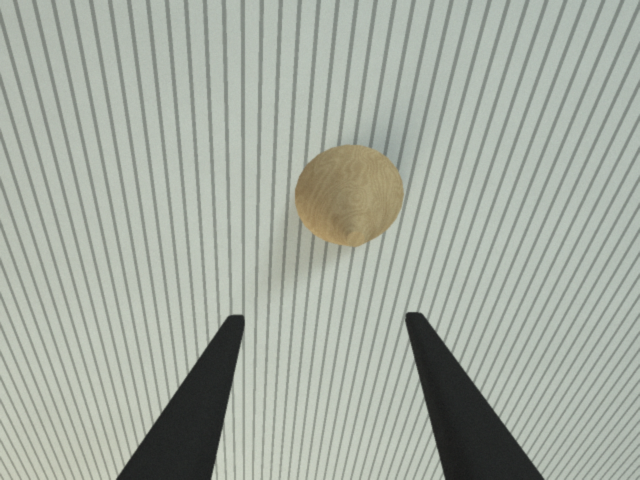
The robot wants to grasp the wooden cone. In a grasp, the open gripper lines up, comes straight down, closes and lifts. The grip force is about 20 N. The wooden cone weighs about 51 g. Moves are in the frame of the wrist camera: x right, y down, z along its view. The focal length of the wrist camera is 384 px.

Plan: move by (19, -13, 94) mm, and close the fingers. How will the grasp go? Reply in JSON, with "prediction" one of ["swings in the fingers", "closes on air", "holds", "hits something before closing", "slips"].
{"prediction": "closes on air"}

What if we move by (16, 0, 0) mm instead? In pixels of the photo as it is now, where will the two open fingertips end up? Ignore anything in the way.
(288, 319) and (449, 317)

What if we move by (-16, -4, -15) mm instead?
(188, 317) and (367, 315)

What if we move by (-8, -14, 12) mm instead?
(231, 278) and (379, 276)

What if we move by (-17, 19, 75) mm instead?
(240, 326) and (346, 325)
